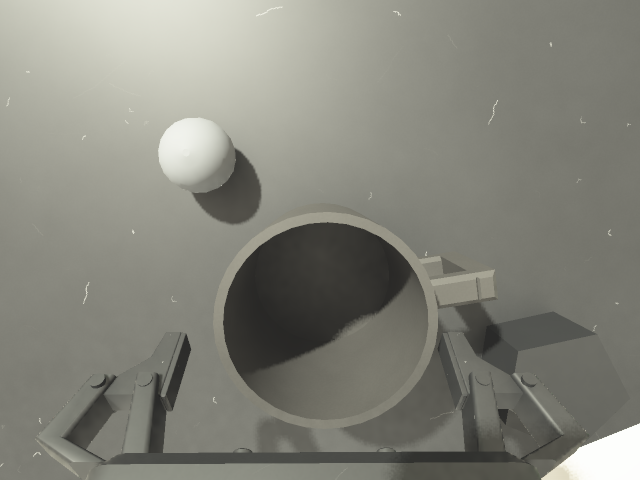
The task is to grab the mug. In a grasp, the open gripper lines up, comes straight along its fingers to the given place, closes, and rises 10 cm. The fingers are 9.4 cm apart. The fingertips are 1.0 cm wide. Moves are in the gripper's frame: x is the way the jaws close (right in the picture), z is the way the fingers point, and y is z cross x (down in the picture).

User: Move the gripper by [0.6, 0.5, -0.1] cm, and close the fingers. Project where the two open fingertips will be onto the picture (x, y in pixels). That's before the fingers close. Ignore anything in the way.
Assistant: [208, 351] and [453, 351]

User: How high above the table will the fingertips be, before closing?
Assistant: 6.8 cm

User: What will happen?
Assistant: It's held firmly, and lifts cleanly.

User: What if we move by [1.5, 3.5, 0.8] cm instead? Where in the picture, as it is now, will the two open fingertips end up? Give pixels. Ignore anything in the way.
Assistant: [243, 376] and [453, 375]

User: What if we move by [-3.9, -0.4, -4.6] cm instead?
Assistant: [1, 468] and [344, 467]
